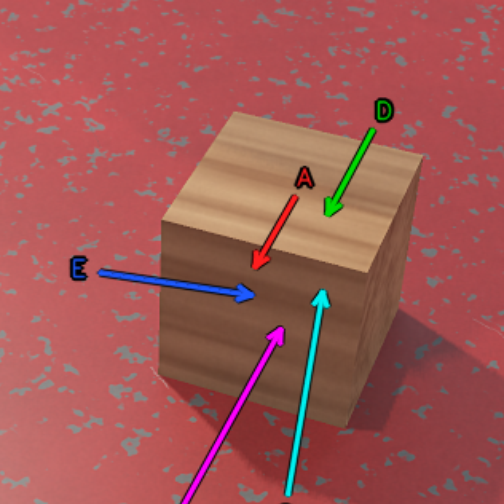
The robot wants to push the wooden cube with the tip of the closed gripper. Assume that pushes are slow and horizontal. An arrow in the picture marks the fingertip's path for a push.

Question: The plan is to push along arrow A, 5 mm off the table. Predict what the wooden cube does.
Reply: It slides, and turns counterclockwise by about 35° (seen from above).
